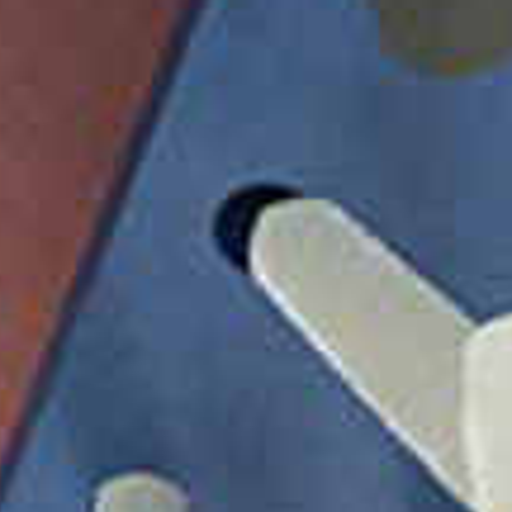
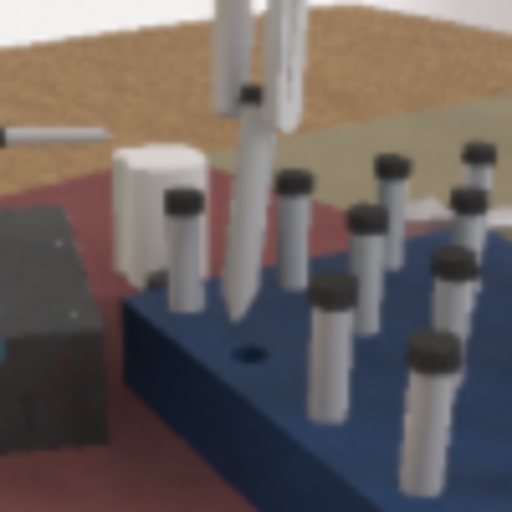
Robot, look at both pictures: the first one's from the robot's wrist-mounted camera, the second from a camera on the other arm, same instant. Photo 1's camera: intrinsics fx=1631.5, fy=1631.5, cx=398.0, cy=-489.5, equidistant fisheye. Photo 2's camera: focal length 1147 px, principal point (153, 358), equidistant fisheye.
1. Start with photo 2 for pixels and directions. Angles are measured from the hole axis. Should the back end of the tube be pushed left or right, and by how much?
Left, 6°
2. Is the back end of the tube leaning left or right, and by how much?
Right, 6°
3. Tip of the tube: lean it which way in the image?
Right
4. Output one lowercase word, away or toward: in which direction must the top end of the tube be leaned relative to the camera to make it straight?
toward
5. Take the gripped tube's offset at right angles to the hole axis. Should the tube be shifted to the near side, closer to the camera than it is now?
Yes
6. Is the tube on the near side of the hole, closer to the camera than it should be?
No
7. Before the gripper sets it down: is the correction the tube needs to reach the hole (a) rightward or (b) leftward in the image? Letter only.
a
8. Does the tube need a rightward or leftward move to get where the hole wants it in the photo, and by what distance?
Rightward, 3 mm
